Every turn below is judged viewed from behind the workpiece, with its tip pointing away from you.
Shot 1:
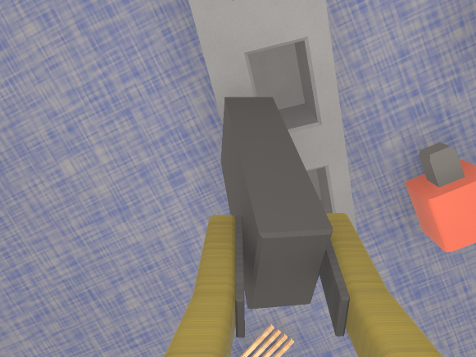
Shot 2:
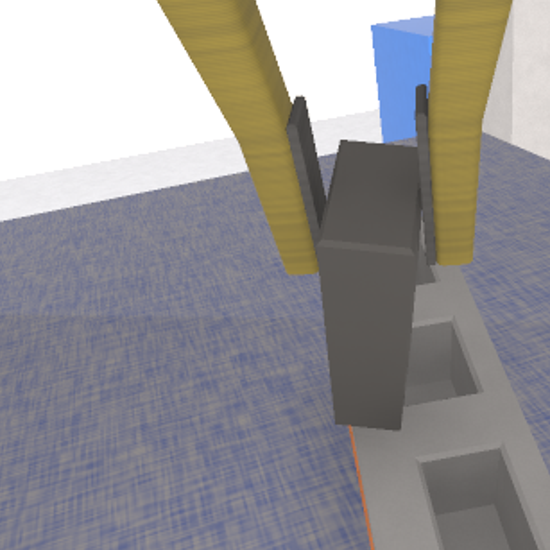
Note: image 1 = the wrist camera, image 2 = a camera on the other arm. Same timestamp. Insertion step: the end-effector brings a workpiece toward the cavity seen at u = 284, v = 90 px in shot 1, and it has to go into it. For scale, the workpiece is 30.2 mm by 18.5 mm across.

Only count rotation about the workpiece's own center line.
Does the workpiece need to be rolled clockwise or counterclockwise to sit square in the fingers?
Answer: Counterclockwise
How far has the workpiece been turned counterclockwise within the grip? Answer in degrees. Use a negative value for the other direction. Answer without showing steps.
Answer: -5
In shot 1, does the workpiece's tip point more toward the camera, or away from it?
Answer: Away
